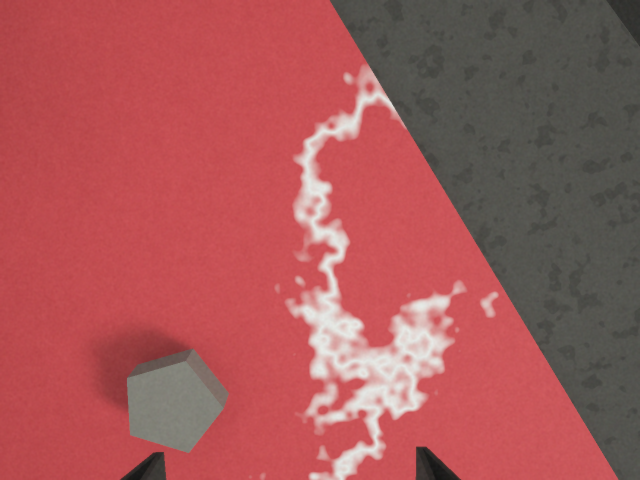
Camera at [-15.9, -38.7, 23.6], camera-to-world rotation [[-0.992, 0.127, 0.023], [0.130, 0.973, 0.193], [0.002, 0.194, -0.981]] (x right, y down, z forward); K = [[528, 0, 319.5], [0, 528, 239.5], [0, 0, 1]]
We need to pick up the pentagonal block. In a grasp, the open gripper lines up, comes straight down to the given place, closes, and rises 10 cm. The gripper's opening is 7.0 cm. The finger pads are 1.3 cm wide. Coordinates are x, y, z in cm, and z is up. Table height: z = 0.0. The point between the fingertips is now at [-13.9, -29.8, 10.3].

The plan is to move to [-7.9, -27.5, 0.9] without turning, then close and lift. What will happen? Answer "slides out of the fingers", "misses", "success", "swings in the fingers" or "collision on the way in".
success

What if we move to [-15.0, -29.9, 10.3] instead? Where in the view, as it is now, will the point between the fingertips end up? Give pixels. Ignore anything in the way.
[328, 461]

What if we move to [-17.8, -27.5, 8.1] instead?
[422, 475]

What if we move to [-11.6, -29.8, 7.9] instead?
[223, 431]
